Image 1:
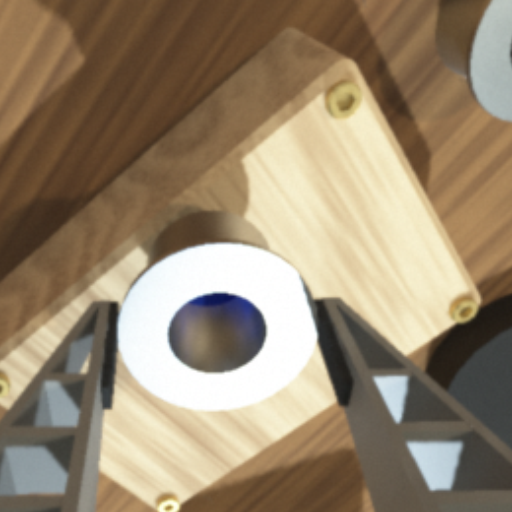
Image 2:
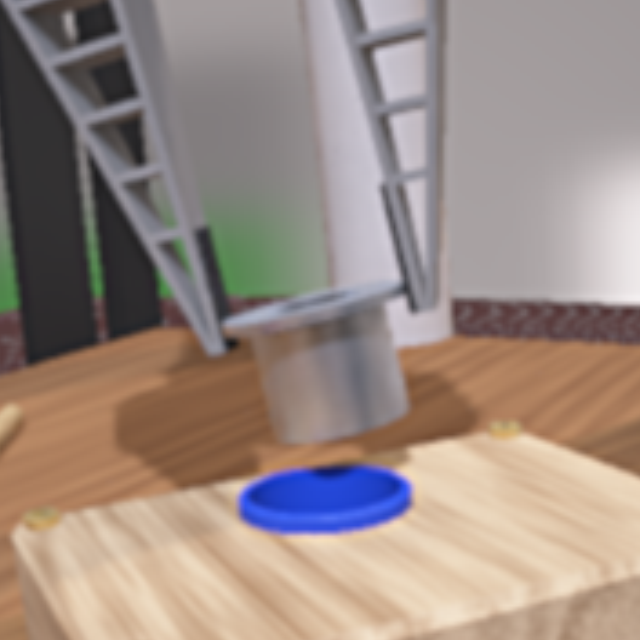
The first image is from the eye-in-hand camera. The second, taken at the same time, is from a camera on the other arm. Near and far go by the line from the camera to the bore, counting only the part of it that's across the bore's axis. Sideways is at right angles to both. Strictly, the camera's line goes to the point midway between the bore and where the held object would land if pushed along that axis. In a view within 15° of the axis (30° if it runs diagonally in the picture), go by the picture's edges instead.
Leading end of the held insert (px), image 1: (209, 269)
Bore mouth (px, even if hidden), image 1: (201, 323)
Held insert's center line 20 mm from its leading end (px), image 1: (216, 325)
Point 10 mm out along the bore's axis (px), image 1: (211, 348)
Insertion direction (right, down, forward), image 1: [-0.16, -0.61, 0.77]
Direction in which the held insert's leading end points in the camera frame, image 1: [0.01, -0.62, 0.78]
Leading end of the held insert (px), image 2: (342, 422)
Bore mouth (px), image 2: (324, 489)
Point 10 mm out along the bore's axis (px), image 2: (320, 433)
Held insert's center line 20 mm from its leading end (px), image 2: (317, 317)
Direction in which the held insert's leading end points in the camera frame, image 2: [0.25, 0.94, 0.23]
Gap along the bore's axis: 7.2 mm
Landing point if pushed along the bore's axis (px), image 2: (345, 460)
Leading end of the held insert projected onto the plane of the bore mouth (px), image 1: (201, 253)

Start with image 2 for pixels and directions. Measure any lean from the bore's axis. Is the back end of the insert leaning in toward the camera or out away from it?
away

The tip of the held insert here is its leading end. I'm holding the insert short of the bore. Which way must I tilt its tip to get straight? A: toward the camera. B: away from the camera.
B

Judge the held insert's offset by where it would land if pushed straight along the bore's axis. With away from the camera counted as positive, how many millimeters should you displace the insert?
-17.4 mm

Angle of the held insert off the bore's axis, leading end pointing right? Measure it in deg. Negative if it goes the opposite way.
9

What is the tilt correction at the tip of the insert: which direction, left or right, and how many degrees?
Left, 9°

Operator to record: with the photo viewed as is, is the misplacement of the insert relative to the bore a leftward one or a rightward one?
Rightward
